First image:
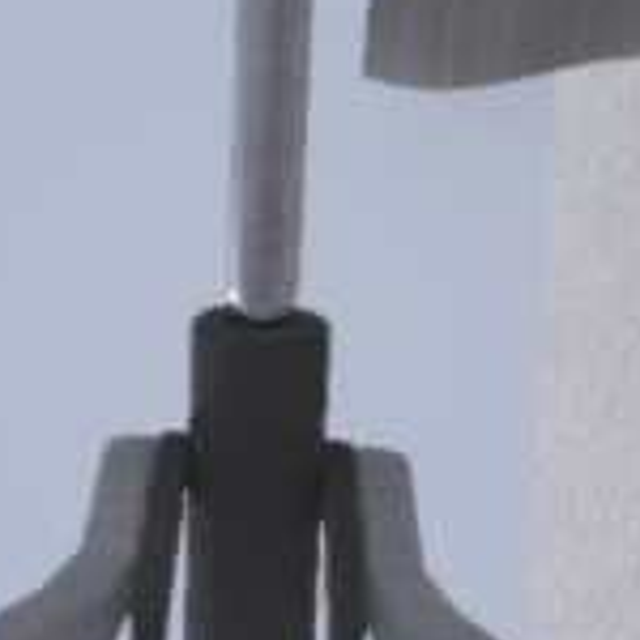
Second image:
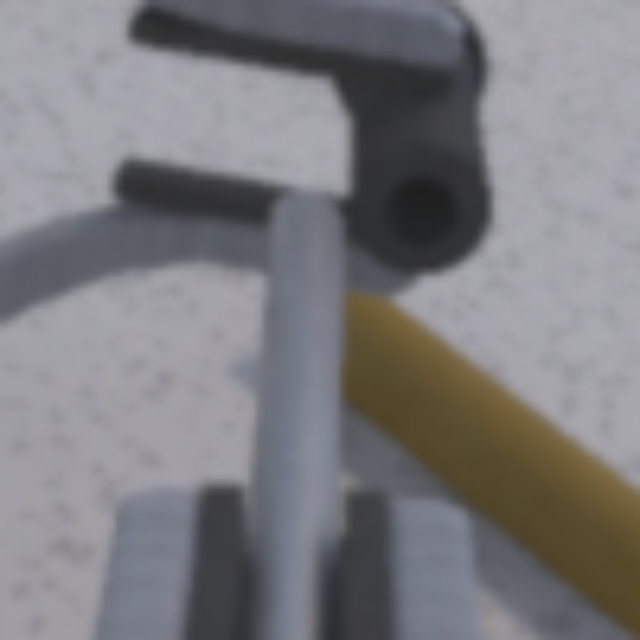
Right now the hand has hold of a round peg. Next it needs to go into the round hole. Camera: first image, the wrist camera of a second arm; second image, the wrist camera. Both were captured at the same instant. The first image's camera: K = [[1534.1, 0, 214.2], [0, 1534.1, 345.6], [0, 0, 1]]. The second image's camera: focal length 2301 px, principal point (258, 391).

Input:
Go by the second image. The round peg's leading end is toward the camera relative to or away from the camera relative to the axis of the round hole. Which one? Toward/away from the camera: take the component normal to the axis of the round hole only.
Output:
toward

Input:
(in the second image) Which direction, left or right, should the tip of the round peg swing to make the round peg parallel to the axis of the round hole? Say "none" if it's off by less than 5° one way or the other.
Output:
none
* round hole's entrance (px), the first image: (261, 319)
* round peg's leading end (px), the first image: (261, 318)
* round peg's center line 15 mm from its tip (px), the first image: (270, 111)
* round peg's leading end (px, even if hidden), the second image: (306, 210)
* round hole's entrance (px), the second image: (421, 211)
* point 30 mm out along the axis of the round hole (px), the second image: (434, 384)
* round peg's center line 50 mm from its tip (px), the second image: (292, 546)
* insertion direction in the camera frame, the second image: [0.03, -0.44, 0.90]
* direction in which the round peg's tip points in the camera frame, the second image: [0.03, -0.44, 0.90]
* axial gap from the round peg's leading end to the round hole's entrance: 0.26 cm
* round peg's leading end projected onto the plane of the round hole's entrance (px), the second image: (307, 197)
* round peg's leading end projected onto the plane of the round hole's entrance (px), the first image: (260, 353)
